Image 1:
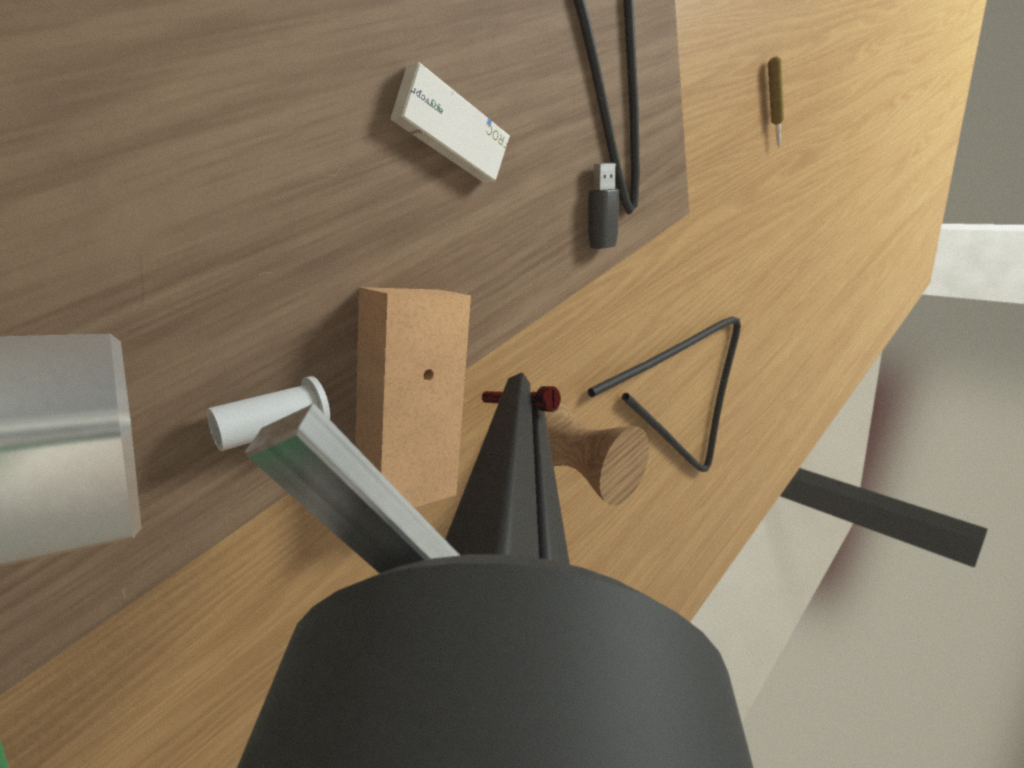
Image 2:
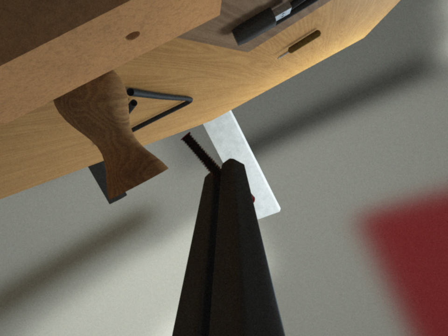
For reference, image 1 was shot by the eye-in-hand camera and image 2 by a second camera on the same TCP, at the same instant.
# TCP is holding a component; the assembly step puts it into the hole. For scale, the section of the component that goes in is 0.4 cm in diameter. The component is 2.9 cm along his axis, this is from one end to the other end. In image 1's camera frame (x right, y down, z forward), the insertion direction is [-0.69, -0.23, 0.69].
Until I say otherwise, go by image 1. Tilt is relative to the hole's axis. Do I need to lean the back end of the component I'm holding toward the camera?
No.

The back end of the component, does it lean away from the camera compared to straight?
No

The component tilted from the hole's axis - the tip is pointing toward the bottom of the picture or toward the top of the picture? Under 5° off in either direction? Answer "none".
down

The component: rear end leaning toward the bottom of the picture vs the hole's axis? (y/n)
no
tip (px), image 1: (485, 397)
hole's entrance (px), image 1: (428, 375)
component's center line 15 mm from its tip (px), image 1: (518, 397)
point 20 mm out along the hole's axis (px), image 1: (461, 388)
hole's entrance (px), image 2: (132, 36)
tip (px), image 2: (185, 135)
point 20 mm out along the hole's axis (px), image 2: (165, 98)
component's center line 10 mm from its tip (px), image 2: (206, 160)
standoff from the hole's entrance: 32 mm
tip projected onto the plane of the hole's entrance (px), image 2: (132, 36)
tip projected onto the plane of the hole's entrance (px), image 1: (428, 375)

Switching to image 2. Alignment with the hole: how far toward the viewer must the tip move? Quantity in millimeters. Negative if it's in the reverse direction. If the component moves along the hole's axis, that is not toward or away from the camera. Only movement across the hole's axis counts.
0
